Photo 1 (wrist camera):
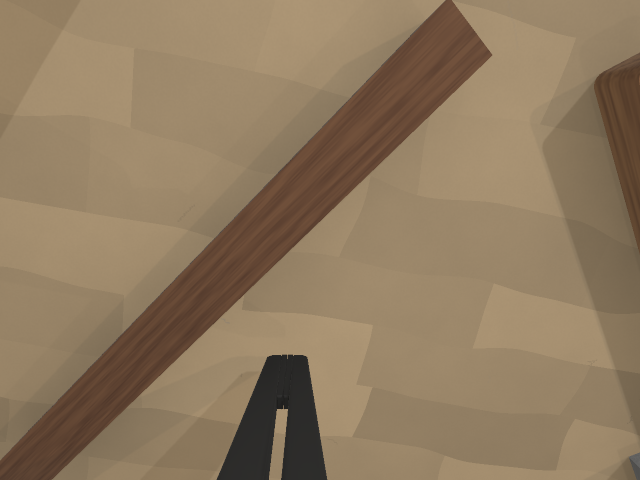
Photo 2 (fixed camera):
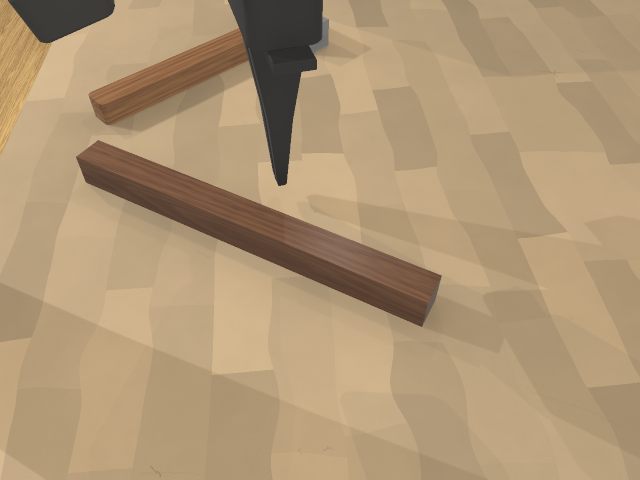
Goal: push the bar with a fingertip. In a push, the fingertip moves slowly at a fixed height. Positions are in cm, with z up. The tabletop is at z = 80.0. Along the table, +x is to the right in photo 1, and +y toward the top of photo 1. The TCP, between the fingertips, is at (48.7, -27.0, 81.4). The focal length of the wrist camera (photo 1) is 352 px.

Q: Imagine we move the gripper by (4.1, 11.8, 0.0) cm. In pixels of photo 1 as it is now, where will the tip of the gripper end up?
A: (408, 39)

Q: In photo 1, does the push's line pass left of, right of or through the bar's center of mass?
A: Right of it

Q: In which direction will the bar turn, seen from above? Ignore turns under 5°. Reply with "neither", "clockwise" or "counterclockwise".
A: counterclockwise

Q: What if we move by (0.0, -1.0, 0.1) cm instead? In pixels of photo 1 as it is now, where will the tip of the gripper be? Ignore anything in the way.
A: (288, 380)
